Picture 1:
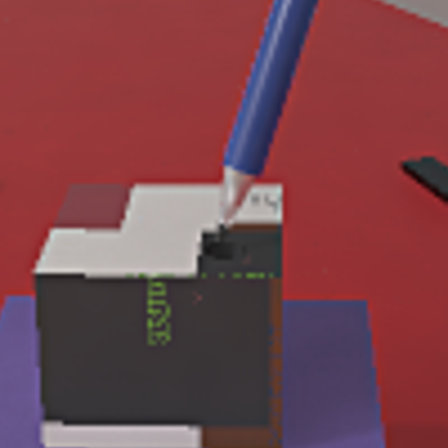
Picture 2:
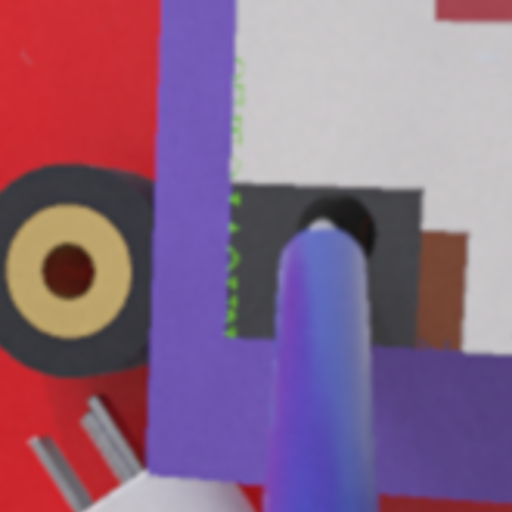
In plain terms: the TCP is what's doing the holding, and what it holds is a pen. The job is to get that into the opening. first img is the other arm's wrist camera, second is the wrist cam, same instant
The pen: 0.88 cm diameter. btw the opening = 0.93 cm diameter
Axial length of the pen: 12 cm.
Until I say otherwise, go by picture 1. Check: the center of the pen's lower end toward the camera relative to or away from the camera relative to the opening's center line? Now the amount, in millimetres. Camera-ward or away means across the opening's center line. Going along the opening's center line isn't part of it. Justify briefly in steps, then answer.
Picture 1: leading end at [218, 241], opening at [225, 250]
Picture 2: leading end at [322, 222], opening at [336, 235]
Let g be the gap along the axis, d the offset away from picture 1's camera, and s the offset to the right in picture 1
s ≈ -1.4 mm
In picture 1 it looks 1.7 mm out along the axis: 0.91 g + 0.42 d = 1.7
In picture 2 it looks 1.6 mm out along the axis: 0.21 g - 0.97 d - 0.08 s = 1.6
Solving: g = 2.3 mm, d = -1.0 mm
Final answer: Toward, 1.0 mm

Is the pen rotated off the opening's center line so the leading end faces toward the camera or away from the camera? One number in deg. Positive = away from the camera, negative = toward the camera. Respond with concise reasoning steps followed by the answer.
If it were straight, the pen would be seen about 65° from end-on
It's seen about 78° from end-on
Its rear end leans 78 - 65 = 13° away from the camera, so its leading end points toward the camera
Final answer: -13

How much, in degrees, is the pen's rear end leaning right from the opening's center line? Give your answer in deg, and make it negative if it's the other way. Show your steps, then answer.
Leading end at [218, 241]
30 mm back along its center line: [262, 107]
If it were straight, that would be at [217, 107]
The difference has a component of 45.5 px right
At about 4.84 px/mm, that's 45.5 / 4.84 = 9.4 mm
Its rear end leans asin(9.4 / 30) = 18° that way, so its leading end points left
Final answer: 18
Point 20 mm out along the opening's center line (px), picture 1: [224, 162]
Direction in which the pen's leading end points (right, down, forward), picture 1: [-0.30, 0.95, 0.09]
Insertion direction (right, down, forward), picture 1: [0.01, 0.95, 0.31]
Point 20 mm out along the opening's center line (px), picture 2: [294, 232]
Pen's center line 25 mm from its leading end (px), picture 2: [322, 296]
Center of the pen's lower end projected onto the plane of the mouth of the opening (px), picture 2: [327, 222]
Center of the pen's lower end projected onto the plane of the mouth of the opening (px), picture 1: [218, 252]

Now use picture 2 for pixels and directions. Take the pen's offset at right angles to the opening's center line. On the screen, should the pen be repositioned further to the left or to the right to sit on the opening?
It should be repositioned further to the right.

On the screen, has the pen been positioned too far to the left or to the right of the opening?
It has been positioned too far to the left.

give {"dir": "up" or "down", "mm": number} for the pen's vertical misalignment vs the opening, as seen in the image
{"dir": "up", "mm": 1.3}

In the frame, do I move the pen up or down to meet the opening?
down
